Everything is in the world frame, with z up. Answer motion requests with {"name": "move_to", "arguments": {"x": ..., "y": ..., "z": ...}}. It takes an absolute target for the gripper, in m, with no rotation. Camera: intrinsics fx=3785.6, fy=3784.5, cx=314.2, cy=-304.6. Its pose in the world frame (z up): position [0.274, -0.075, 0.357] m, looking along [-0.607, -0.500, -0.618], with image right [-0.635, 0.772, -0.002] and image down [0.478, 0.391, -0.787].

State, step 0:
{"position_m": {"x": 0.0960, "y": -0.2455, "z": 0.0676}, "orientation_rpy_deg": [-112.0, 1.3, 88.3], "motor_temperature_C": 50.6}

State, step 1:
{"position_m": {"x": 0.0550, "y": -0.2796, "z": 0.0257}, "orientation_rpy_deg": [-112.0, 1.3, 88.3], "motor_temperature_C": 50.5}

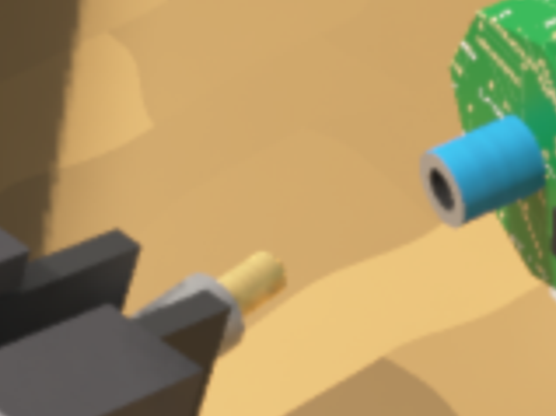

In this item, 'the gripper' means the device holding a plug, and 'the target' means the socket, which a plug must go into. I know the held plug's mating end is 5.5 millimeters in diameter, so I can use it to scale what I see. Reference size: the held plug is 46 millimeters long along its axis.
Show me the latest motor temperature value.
50.5 C
